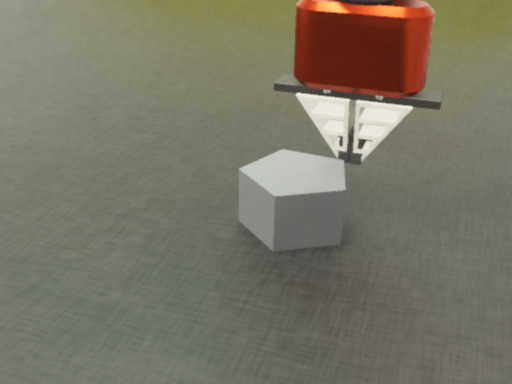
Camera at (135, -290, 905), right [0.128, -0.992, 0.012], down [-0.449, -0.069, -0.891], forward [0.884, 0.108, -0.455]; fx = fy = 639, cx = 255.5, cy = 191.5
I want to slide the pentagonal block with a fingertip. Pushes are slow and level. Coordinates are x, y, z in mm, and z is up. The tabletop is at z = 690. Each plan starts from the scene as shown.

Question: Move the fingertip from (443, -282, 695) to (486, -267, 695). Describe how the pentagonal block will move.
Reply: It slides, and turns clockwise by about 30° (seen from above).

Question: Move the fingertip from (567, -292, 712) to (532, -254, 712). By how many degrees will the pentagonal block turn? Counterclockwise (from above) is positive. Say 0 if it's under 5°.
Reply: 18

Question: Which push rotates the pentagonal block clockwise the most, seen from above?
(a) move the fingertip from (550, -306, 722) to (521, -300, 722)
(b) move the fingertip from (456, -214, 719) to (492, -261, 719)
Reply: (a)
